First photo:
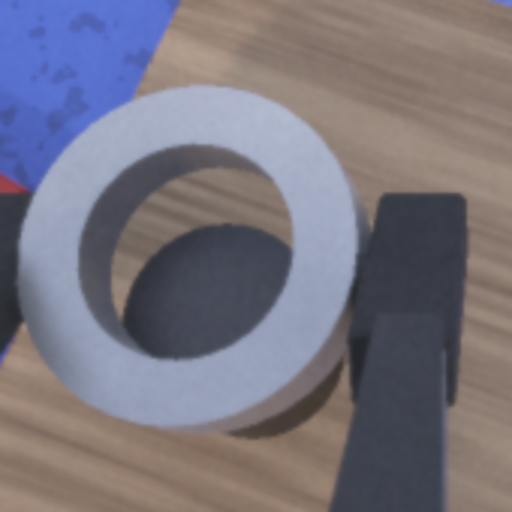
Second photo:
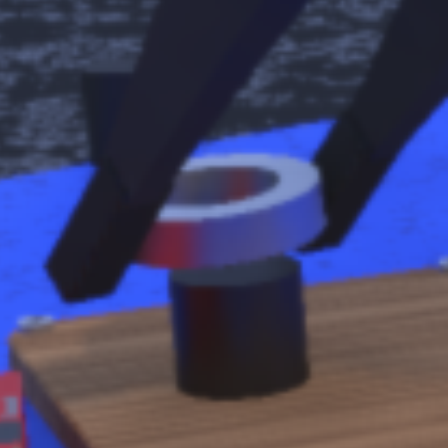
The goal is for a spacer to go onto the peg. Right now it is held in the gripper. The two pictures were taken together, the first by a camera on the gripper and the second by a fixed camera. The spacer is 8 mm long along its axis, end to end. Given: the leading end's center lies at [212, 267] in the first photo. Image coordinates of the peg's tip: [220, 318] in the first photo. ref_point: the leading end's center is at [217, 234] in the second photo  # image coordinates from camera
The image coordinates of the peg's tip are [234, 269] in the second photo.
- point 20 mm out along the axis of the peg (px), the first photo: [164, 271]
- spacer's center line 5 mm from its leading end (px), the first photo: [196, 256]
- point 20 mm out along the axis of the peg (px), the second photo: [225, 144]
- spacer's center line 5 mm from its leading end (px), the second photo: [213, 204]
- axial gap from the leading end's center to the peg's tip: 4.8 mm
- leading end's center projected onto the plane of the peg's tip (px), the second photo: [219, 264]
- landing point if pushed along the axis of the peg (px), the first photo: [224, 279]
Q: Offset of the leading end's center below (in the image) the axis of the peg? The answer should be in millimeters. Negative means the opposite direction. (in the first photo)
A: -4.3
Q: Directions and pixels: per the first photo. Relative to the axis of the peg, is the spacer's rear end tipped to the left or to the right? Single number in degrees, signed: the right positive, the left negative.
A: -4
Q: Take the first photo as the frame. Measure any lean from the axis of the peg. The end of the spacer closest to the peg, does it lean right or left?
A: It leans right.
